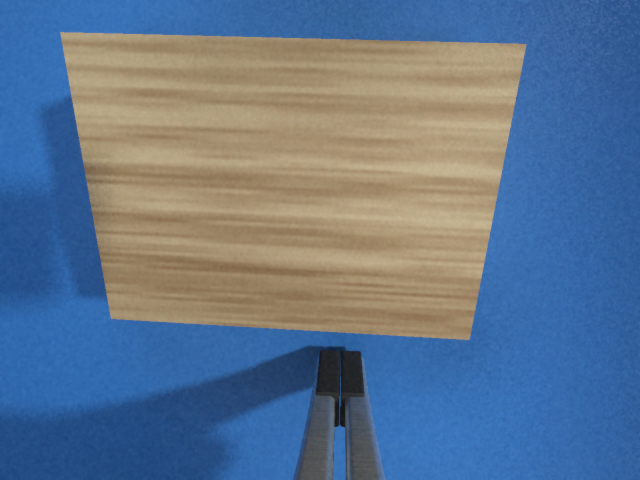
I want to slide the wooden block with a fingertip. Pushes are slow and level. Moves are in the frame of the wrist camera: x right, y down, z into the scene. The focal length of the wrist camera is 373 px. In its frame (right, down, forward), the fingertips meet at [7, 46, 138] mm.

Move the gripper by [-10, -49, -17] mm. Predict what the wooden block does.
It slides along with almost no turn.

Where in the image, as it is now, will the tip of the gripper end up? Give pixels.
[313, 232]

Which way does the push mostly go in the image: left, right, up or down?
up

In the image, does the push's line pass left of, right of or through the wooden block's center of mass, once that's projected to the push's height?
Through it

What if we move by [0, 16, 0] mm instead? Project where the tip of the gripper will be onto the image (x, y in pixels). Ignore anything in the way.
[340, 409]

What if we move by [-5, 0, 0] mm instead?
[327, 365]
